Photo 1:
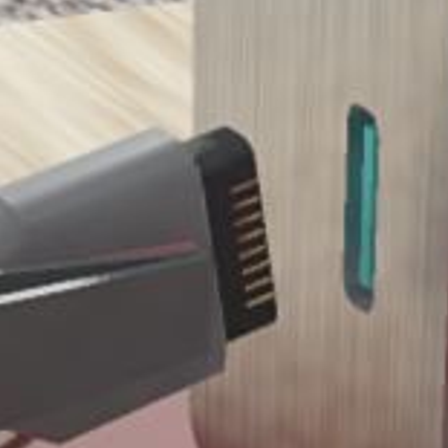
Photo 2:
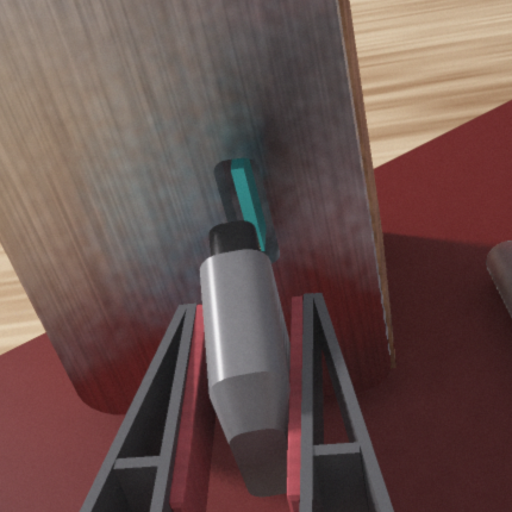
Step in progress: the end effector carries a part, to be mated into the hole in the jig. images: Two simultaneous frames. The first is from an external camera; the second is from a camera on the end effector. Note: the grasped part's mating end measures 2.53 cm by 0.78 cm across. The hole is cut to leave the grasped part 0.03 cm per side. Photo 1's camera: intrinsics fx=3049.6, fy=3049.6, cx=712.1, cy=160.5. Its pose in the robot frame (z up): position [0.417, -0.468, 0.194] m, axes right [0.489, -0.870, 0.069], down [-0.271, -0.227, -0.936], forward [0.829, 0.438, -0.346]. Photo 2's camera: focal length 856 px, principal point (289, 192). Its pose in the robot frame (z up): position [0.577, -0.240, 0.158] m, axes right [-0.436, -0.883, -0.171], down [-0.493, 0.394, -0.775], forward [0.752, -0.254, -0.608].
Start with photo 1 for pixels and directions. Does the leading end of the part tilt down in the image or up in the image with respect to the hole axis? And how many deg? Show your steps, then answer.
Leading end at (250, 224)
10 mm back along its center line: (177, 255)
If it were straight, that would be at (171, 237)
The difference has a component of 18.6 px down in the image
At about 8.65 px/mm, that's 18.6 / 8.65 = 2.2 mm
Its tail end leans asin(2.2 / 10) = 13° that way, so its leading end points up in the image
=> Up, 13°

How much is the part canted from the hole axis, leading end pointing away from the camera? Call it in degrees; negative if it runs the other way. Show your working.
Leading end at (250, 224)
10 mm back along its center line: (177, 255)
If it were straight, that would be at (171, 237)
The difference has a component of 1.1 px closer to the camera
At about 3.33 px/mm, that's 1.1 / 3.33 = 0.3 mm
Its tail end leans asin(0.3 / 10) = 2° that way, so its leading end points farther from the camera
=> 2

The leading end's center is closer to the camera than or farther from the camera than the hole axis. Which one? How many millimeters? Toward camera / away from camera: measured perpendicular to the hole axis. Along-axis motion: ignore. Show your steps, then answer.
Photo 1: leading end at (250, 224), hole at (360, 209)
Photo 2: leading end at (242, 267), hole at (248, 214)
Let g be the gap along the axis, d the offset away from photo 1's camera, and s the offset downward in photo 1
s ≈ -0.2 mm
In photo 1 it looks 13.0 mm out along the axis: 0.9 g + 0.43 d = 13.0
In photo 2 it looks -0.2 mm across the axis (right is positive): -0.77 d + 0.63 s = -0.2
Solving: g = 14.4 mm, d = 0.1 mm
=> Farther, 0.1 mm

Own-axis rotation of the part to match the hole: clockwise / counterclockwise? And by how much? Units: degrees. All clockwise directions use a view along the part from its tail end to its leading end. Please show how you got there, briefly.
Across its leading end, its midline runs from (236, 129) to (263, 317)
Matched to the hole, that would run from (234, 128) to (265, 318)
So it's rolled about 2° clockwise
=> Counterclockwise, 2°
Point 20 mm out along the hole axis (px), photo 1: (206, 233)
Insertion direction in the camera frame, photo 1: [0.83, -0.14, 0.54]
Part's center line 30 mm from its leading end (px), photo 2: (261, 426)
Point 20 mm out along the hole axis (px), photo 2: (241, 291)
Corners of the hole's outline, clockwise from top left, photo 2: (210, 162), (256, 155), (282, 262), (240, 267)
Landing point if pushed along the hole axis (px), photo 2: (247, 214)
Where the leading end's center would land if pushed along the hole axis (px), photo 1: (360, 207)
